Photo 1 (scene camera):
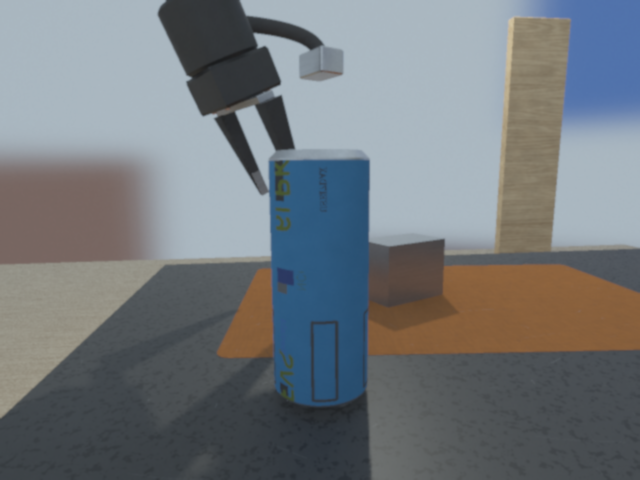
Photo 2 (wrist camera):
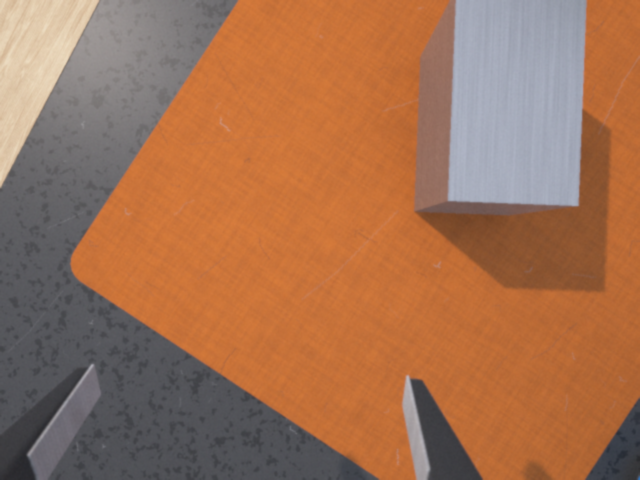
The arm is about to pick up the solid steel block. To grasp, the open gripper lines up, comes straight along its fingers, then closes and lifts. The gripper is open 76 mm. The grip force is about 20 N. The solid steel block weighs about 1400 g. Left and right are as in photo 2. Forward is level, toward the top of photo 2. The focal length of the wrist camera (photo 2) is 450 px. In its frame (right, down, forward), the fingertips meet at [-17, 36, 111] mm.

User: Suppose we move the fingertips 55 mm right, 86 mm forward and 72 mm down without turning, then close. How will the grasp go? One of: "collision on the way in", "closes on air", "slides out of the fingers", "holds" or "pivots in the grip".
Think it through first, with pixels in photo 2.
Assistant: Open fingertips: [321, 113] and [508, 118]
Their height above the table: 27 mm
Way in: a finger hits the solid steel block at [543, 150].
Answer: collision on the way in
